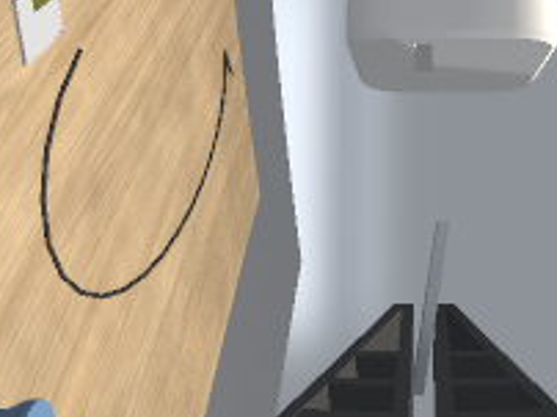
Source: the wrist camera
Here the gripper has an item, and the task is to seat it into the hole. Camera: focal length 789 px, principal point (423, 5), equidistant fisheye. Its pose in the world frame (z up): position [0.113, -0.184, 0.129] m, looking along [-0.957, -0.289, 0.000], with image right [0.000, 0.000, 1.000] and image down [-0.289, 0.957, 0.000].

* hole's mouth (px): (423, 59)
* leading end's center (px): (442, 221)
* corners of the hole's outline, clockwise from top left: (414, 44), (431, 44), (430, 72), (415, 72)
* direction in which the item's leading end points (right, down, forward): [0.15, -0.95, 0.29]
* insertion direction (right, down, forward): [0.00, -0.96, 0.29]
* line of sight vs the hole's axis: 77°
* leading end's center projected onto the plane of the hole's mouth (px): (441, 56)
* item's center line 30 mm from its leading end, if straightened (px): (442, 374)
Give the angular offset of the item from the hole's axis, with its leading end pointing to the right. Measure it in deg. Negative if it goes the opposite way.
8
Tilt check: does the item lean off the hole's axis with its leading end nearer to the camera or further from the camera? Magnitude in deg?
0°
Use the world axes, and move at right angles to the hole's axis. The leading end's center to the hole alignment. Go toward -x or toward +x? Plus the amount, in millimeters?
Hard to tell from this view: somewhere between 5.0 mm -x and 6.0 mm +x. A closer look or another angle would help.
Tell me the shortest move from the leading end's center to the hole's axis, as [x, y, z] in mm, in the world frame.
[-2.1, 0.0, -3.7]
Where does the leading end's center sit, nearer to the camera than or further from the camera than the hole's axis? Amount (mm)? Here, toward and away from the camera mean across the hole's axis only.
Hard to tell from this view: probably between 8.0 mm nearer and 3.0 mm further. I'd look again from closer, or from another side.
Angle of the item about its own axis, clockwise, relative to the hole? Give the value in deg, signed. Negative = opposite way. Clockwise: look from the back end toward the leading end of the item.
0
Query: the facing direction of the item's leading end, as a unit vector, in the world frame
[0.00, -0.99, 0.15]
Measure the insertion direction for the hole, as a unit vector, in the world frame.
[0.00, -1.00, 0.00]
